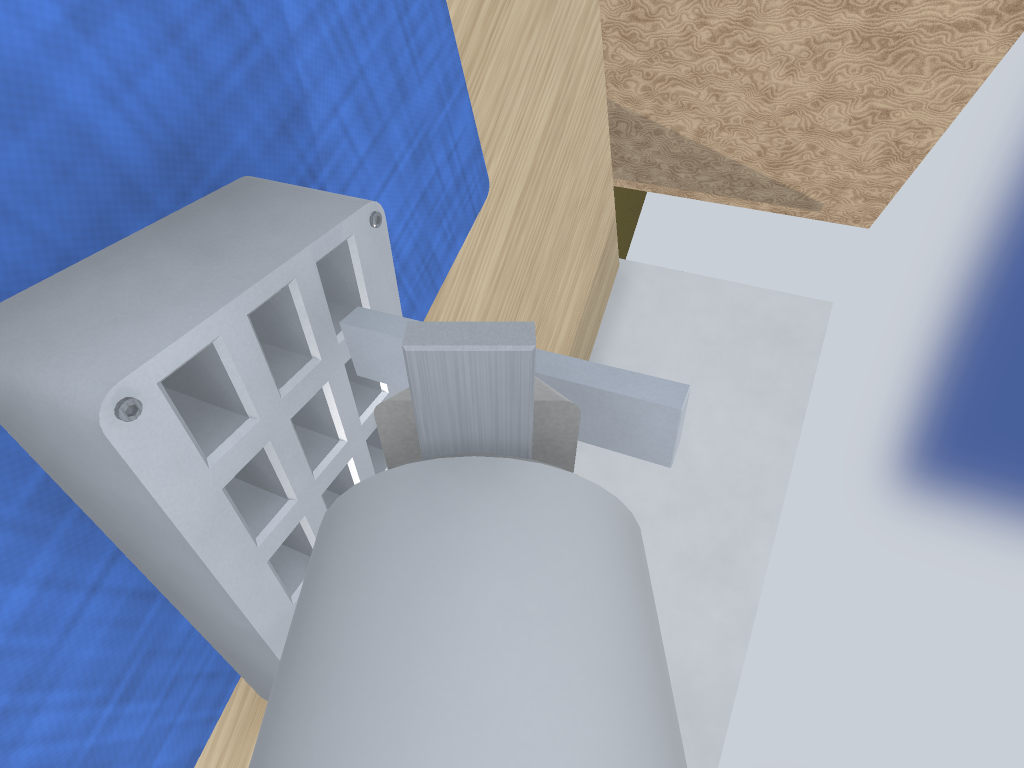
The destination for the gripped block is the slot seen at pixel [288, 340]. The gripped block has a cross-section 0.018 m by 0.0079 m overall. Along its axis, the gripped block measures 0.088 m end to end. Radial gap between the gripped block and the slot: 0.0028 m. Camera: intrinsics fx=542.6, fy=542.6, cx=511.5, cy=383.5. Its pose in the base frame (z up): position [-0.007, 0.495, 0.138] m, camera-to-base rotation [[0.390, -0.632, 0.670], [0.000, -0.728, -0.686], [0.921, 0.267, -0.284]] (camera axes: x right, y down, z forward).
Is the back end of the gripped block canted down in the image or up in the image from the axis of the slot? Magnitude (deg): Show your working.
Tip at (356, 341)
50 mm back along its center line: (521, 385)
If it were straight, that would be at (526, 390)
The difference has a component of 3.5 px up in the image
At about 4.09 px/mm, that's 3.5 / 4.09 = 0.9 mm
Its back end leans asin(0.9 / 50) = 1° that way, so its tip points down in the image
So: up, 1°

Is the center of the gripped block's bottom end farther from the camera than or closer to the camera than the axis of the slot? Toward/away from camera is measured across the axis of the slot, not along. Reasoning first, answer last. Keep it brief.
Tip at (356, 341), slot at (288, 340)
Gap along the axis ≈ 8.7 mm
Pushed straight in, it lands at (330, 333)
Its miss has a component of 38.5 px farther from the camera
Scale that way ≈ 2.45 px/mm
Offset = 38.5 / 2.45 = 15.7 mm
So: farther

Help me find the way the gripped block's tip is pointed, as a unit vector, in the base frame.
[0.05, -0.08, -1.00]

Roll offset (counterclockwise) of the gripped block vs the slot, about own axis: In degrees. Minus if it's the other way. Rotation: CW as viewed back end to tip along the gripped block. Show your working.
Across its tip, its midline runs from (347, 349) to (365, 333)
Matched to the slot, that would run from (347, 349) to (365, 333)
So it's rolled about 0°
So: 0

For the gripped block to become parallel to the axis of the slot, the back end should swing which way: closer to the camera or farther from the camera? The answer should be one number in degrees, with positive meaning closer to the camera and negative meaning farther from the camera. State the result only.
-5

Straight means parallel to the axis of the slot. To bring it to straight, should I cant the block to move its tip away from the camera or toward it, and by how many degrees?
Tip toward the camera, 5°

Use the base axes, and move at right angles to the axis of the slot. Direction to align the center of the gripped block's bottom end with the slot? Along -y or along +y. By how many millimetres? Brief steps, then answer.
Move down in the image ≈ 4.8 mm, along [-0.73, -0.68, 0.00]
Move farther from the camera ≈ -15.7 mm, along [0.68, -0.73, 0.00]
y: 4.8 × -0.68 + -15.7 × -0.73 = 8.2 mm
So: +y, 8.2 mm

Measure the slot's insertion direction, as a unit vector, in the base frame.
[0.00, 0.00, -1.00]
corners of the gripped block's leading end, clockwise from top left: (338, 322), (357, 306), (373, 358), (356, 375)
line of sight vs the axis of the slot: 51°
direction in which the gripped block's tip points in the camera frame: [-0.90, -0.24, 0.37]
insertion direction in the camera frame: [-0.92, -0.27, 0.28]
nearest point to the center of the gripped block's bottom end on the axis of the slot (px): (316, 348)
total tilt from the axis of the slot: 5°
